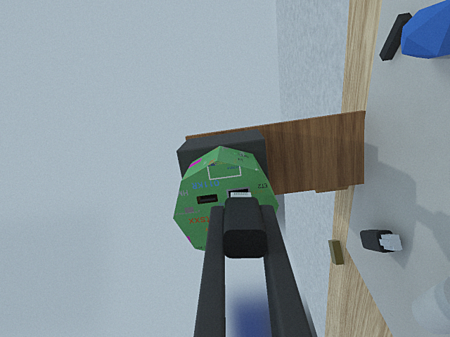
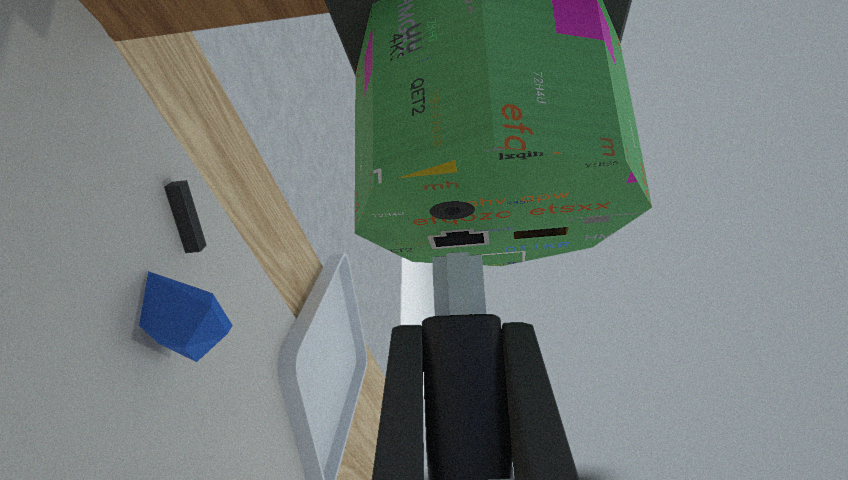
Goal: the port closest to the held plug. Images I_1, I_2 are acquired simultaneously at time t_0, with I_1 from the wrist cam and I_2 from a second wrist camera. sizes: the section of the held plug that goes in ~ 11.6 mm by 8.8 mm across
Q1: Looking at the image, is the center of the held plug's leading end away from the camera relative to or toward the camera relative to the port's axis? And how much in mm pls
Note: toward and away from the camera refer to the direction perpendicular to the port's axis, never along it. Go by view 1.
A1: 0 mm
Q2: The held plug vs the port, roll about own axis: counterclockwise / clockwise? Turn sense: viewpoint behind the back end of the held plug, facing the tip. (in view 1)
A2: Clockwise
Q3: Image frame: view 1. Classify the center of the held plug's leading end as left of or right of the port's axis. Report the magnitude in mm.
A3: Right, 1 mm
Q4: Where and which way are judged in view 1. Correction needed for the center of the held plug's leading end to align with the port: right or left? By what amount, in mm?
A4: Left, 1 mm
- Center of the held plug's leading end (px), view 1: [240, 197]
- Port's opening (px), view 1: [238, 195]
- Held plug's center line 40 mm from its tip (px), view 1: [243, 233]
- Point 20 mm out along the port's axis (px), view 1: [239, 209]
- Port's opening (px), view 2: [459, 240]
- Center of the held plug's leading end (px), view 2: [456, 259]
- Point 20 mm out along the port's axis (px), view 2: [464, 321]
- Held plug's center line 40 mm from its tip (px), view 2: [467, 435]
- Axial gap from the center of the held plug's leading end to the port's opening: 5 mm
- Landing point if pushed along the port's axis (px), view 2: [455, 240]
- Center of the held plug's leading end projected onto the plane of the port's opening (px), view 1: [240, 194]
